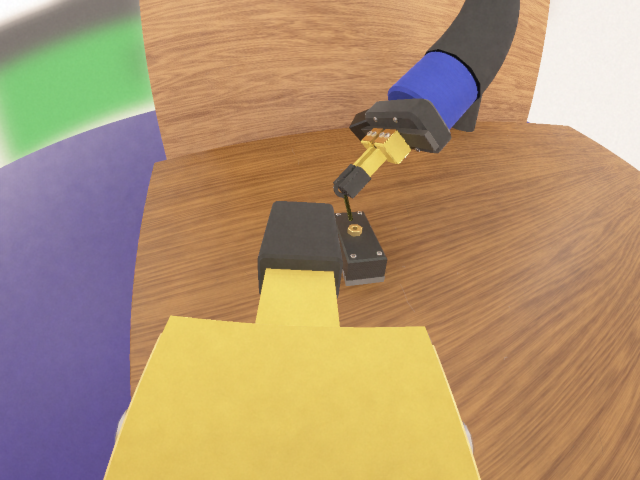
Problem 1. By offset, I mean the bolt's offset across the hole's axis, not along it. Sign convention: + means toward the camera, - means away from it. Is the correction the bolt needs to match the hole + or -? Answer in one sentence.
The correction is +.

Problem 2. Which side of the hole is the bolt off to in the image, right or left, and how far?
Left, 4.0 mm

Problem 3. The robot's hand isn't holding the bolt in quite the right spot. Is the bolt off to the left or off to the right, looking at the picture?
It's off to the left.

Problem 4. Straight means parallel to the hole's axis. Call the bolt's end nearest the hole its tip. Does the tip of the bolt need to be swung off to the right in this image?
No.

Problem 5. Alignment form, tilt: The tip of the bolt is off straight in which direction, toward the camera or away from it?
The tip is off straight by 7° toward the camera.

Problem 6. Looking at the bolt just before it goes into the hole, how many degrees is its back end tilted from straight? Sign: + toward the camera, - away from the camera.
-7°

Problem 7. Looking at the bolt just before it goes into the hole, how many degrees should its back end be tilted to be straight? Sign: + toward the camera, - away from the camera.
+7°
